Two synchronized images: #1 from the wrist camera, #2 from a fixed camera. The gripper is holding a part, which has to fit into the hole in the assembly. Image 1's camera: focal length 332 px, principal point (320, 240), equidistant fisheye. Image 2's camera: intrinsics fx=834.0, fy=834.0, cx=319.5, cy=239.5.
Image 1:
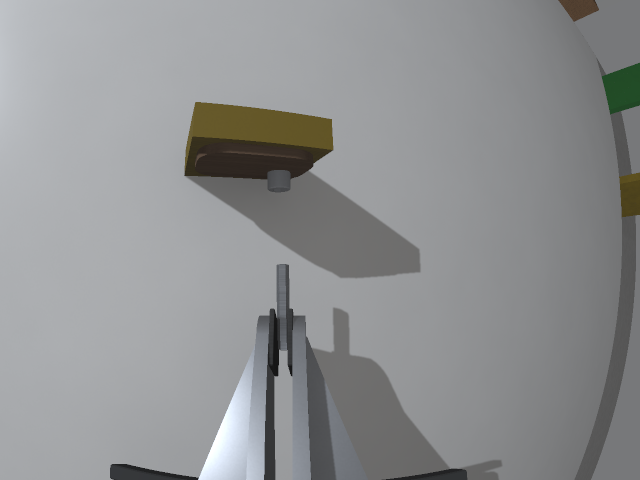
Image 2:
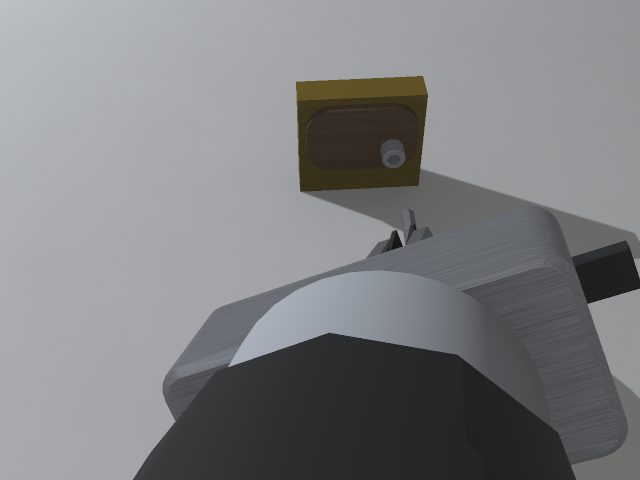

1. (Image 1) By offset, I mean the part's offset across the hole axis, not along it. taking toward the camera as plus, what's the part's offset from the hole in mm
-1 mm
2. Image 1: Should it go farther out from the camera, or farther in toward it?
Farther in toward the camera, 1 mm.
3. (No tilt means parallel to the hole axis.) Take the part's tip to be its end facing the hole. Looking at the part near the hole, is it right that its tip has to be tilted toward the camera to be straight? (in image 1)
Yes
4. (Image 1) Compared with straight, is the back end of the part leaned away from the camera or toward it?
Toward the camera
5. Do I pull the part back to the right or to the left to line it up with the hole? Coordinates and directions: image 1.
left
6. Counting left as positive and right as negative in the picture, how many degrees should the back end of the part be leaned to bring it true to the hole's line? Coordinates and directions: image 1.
-2°
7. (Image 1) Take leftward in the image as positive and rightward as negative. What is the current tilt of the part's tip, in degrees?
-2°
